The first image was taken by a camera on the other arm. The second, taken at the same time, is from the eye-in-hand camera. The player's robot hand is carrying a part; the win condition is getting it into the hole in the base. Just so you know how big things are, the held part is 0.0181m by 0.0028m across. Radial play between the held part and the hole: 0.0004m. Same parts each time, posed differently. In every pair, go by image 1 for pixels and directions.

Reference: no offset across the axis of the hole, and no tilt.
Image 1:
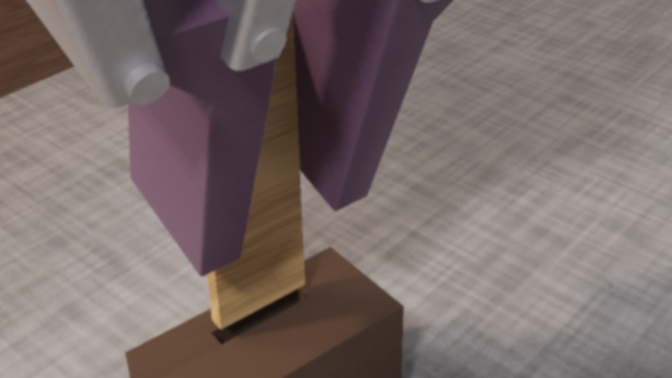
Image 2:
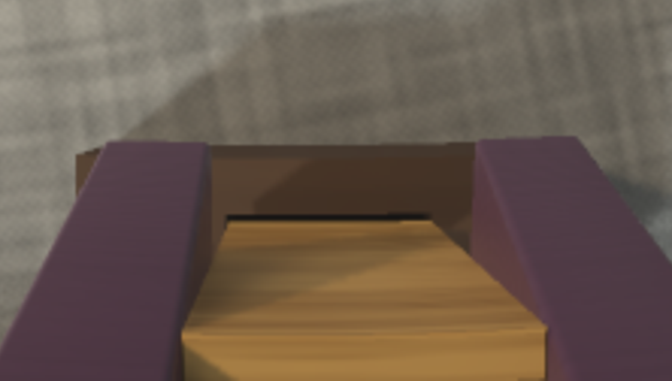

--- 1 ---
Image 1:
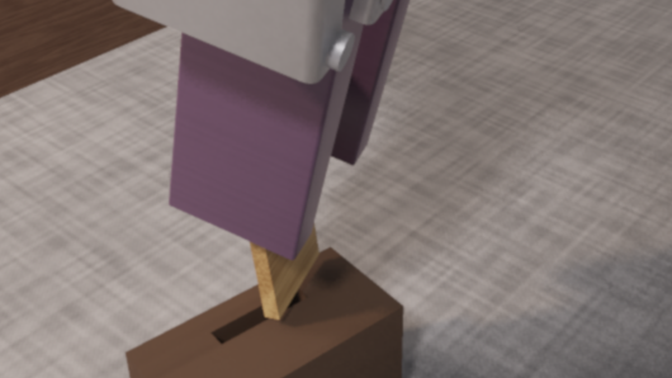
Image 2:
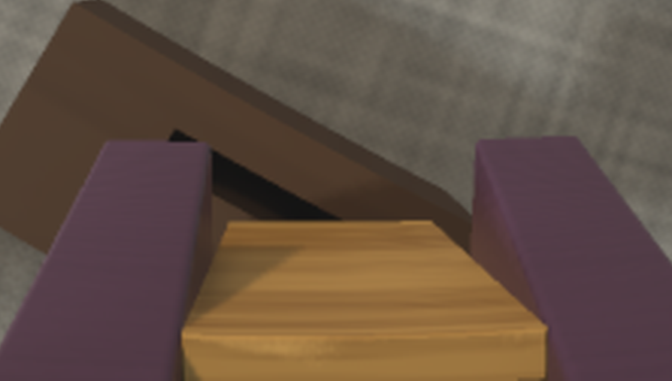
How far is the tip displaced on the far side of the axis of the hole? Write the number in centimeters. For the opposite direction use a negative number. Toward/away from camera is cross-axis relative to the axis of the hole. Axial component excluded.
0.4
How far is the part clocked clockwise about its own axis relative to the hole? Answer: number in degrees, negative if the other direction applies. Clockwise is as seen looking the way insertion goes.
-29.7
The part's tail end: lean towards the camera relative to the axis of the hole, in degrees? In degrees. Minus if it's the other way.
0.5
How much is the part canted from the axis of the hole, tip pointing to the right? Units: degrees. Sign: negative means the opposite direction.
5.5
